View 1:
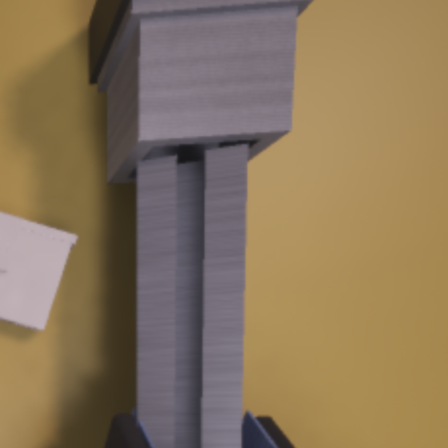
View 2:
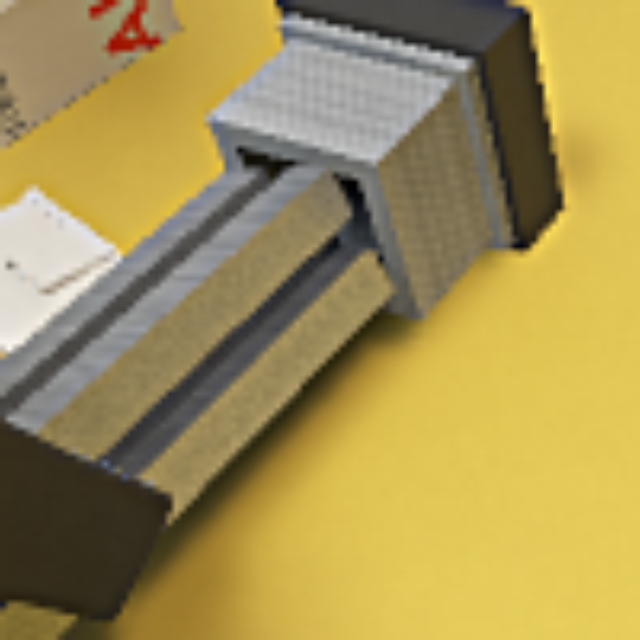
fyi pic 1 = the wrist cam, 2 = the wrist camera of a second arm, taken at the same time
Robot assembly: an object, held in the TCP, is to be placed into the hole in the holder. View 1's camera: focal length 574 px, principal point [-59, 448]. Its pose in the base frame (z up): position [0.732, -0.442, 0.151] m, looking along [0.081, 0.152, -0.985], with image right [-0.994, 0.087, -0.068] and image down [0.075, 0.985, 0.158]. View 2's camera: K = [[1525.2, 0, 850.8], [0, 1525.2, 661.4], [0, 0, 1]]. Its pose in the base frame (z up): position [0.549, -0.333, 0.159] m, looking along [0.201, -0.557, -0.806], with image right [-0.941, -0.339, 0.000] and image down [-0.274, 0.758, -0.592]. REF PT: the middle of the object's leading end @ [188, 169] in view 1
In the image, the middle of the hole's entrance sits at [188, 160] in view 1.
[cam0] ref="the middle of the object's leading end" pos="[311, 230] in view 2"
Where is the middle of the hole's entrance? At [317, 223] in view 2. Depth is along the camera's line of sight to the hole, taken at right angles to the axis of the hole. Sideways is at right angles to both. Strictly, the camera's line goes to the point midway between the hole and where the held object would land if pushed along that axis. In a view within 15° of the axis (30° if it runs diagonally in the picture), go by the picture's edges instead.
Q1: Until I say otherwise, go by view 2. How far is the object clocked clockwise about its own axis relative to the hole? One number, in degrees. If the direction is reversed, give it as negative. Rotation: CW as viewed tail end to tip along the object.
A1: -16
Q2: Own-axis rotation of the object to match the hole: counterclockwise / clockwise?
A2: clockwise
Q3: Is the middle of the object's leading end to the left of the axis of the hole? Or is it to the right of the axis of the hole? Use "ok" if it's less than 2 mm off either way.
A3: ok
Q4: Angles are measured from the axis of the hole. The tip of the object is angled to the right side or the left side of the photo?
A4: It is angled to the right side.
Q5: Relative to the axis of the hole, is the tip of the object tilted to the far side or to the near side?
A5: far side
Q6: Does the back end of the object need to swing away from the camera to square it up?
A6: Yes
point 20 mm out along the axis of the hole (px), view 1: [185, 258]
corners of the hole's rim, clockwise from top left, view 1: [152, 146], [261, 139], [218, 172], [126, 178]
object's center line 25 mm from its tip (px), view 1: [187, 289]
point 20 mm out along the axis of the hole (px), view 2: [234, 307]
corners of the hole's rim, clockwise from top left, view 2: [235, 145], [359, 180], [395, 296], [279, 262]
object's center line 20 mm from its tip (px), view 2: [225, 311]
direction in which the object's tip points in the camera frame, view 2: [0.38, -0.72, 0.58]
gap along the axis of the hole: 0.0018 m
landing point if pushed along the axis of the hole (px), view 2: [318, 223]
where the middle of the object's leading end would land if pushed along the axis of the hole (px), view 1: [188, 160]
